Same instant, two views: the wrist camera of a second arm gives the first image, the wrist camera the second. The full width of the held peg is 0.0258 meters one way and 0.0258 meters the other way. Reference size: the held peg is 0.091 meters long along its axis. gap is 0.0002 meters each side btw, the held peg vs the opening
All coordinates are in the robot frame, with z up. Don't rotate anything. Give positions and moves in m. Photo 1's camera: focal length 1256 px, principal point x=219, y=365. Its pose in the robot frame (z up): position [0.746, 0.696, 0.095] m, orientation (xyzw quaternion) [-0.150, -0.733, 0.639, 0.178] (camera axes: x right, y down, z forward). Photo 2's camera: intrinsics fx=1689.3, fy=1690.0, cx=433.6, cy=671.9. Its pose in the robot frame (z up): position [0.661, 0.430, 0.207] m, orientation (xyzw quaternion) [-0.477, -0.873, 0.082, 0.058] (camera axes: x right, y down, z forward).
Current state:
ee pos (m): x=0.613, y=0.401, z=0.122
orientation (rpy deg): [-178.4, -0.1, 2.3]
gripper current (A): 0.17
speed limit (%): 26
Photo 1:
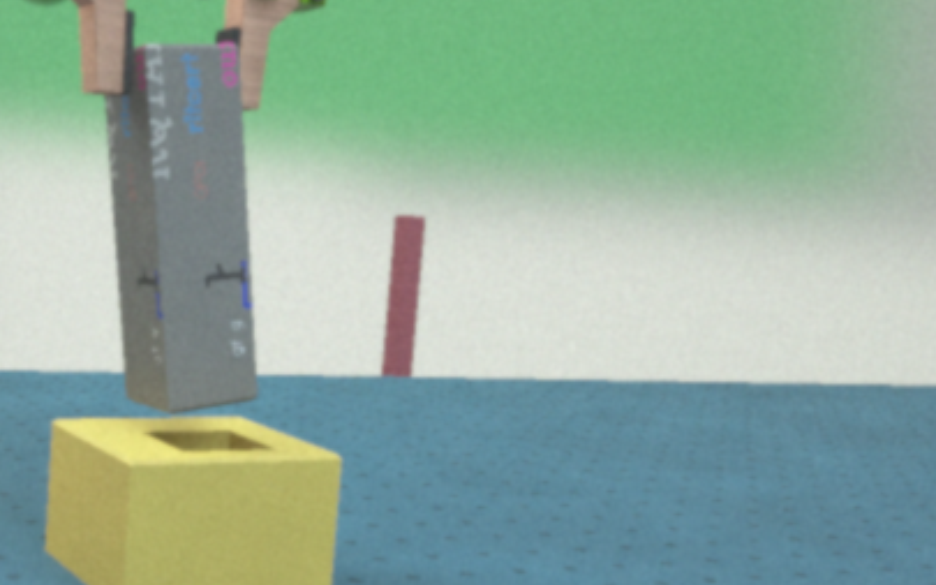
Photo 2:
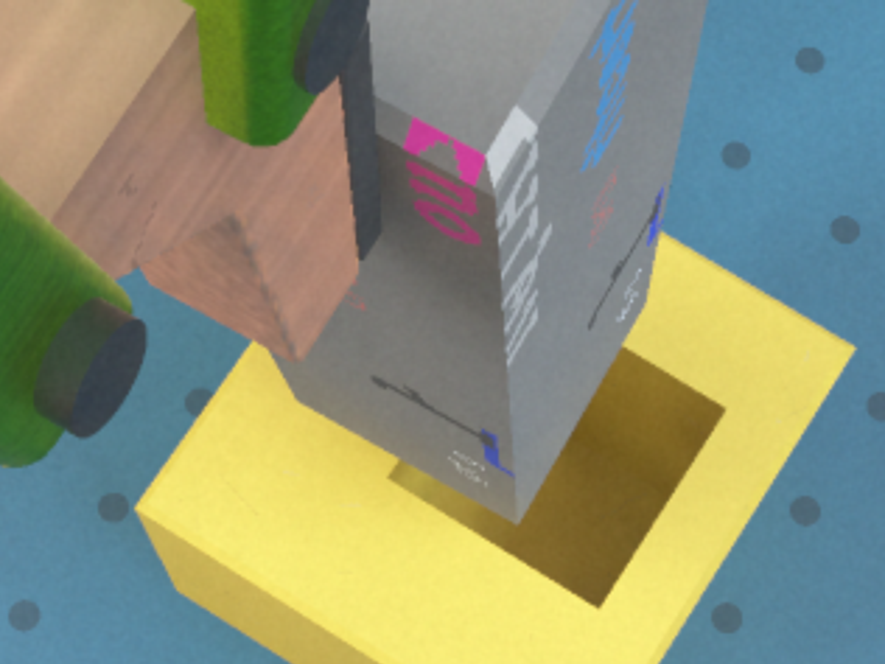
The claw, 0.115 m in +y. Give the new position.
x=0.613, y=0.516, z=0.122
